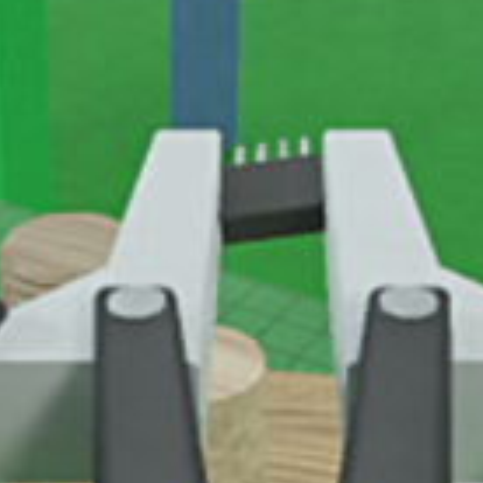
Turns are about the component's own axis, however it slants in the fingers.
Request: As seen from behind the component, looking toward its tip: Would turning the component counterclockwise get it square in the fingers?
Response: No
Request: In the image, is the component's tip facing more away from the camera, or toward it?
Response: Away
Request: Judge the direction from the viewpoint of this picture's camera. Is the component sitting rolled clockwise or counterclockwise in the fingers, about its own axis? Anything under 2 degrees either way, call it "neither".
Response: Counterclockwise
